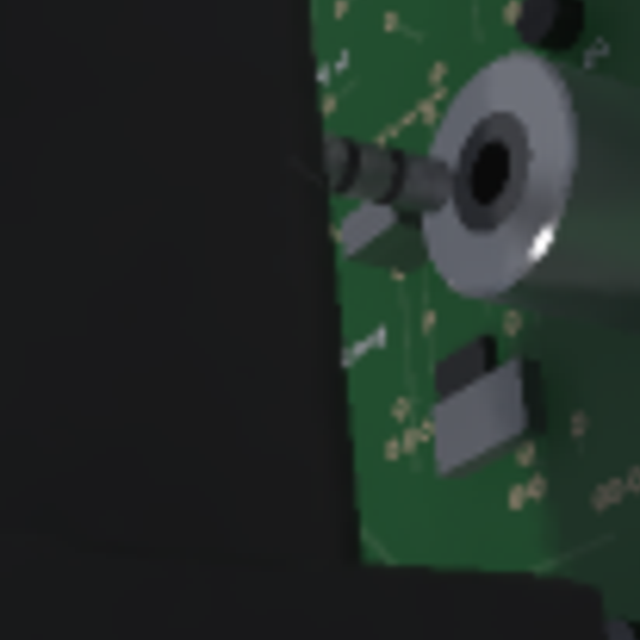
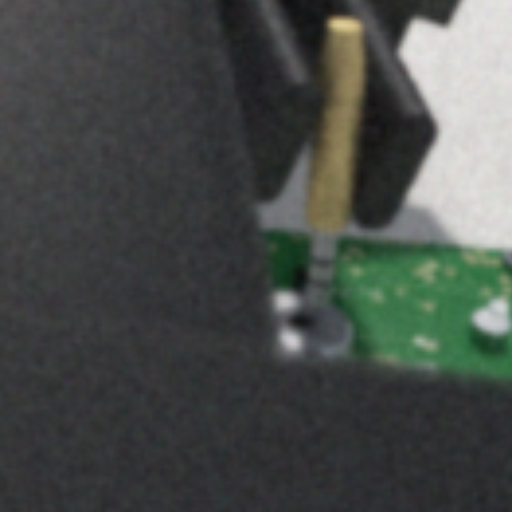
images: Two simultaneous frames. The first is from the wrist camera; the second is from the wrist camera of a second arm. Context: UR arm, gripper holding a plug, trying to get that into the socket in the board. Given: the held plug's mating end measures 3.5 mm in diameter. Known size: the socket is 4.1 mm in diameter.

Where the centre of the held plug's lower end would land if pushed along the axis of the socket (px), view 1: [472, 196]
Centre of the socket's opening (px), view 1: [490, 172]
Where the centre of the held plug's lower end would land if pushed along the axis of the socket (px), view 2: [314, 320]
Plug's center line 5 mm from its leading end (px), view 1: [377, 174]
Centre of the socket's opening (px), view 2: [301, 321]
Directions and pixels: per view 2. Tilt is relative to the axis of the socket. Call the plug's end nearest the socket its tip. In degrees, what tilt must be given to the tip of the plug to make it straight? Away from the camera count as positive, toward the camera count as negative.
+4°
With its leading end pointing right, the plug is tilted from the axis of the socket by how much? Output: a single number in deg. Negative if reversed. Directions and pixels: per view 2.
4
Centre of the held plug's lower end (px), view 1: [441, 188]
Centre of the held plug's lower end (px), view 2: [317, 306]
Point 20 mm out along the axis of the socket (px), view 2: [323, 204]
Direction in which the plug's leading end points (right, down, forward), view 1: [0.85, 0.21, 0.48]
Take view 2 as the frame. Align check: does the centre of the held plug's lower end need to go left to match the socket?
Yes
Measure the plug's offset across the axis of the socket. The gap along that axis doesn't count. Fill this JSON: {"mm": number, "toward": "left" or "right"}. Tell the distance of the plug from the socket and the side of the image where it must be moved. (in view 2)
{"mm": 1.9, "toward": "left"}
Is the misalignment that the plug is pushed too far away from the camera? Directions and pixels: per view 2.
Yes
